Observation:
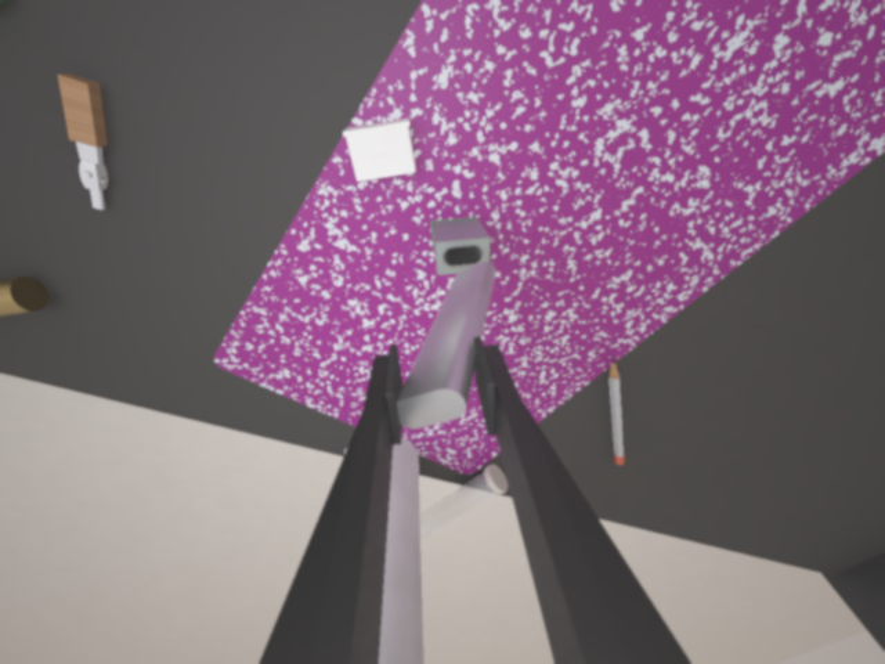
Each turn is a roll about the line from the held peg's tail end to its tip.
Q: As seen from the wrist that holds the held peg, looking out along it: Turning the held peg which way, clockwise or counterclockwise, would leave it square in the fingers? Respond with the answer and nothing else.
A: clockwise
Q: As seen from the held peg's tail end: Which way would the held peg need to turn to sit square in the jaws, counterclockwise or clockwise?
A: clockwise
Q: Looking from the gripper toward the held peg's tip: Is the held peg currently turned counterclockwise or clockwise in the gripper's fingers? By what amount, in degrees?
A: counterclockwise, 23°
